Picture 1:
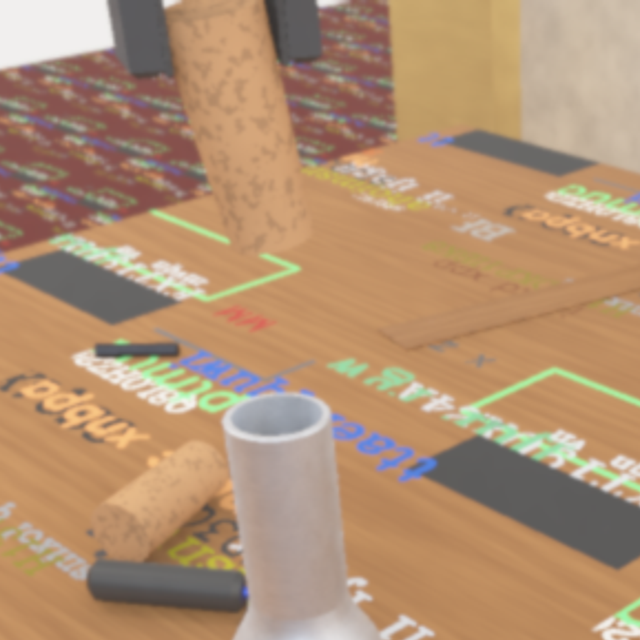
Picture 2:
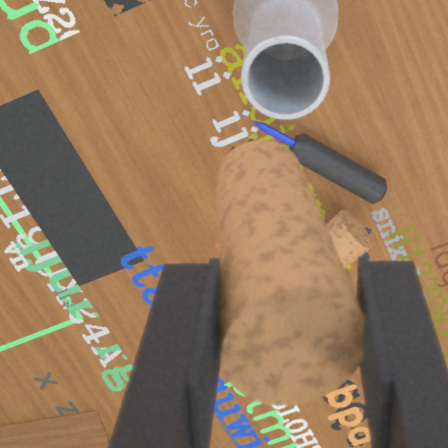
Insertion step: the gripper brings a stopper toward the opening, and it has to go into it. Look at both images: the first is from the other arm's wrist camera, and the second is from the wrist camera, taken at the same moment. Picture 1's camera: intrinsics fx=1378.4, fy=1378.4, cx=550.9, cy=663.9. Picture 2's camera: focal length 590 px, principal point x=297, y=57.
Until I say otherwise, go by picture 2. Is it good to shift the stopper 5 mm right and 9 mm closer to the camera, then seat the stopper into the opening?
Not yet. Tilt the stopper's tail end 8.8° left, pivoting on its leading end. Then make that move, and push it straight in.
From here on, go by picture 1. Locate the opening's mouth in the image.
x=277, y=415
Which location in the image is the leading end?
x=272, y=237
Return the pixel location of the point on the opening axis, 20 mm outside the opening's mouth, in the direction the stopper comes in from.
x=266, y=326
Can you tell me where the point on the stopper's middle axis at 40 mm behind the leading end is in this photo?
x=215, y=32
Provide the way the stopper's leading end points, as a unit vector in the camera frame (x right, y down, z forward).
[0.14, 0.76, 0.63]
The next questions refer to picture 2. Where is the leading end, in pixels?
x=259, y=178
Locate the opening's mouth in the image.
x=285, y=79
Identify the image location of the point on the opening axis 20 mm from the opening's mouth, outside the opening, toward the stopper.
x=285, y=110
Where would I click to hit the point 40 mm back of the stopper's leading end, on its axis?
x=290, y=322
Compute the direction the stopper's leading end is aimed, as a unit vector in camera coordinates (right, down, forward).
[-0.17, -0.32, 0.93]
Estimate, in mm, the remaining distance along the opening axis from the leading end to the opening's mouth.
35 mm
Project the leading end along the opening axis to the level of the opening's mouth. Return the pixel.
x=265, y=110
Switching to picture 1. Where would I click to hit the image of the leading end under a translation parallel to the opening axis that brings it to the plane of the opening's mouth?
x=290, y=394
